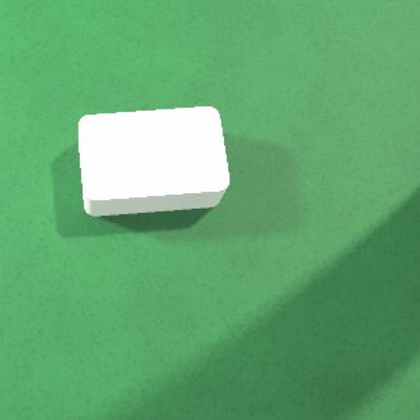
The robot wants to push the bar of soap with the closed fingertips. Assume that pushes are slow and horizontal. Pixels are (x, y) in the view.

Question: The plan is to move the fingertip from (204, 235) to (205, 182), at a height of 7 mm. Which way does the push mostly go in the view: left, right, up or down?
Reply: up

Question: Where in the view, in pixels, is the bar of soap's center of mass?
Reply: (150, 162)

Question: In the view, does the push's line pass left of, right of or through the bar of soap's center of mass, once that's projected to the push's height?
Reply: Right of it

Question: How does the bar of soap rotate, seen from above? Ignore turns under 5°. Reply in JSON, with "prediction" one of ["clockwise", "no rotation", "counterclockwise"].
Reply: {"prediction": "counterclockwise"}
